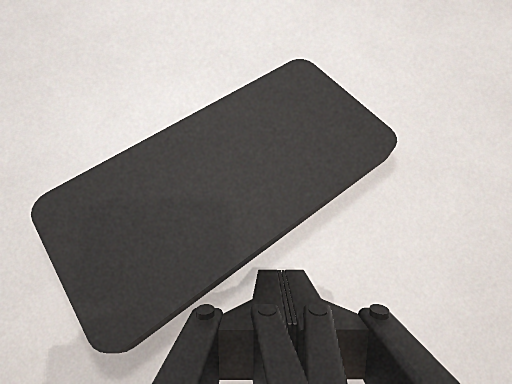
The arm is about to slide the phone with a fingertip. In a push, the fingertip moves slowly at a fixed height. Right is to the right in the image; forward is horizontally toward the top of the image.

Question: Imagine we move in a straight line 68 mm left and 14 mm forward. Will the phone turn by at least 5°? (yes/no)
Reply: yes

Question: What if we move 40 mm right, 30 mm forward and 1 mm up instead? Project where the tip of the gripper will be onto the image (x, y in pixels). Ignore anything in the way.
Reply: (382, 208)
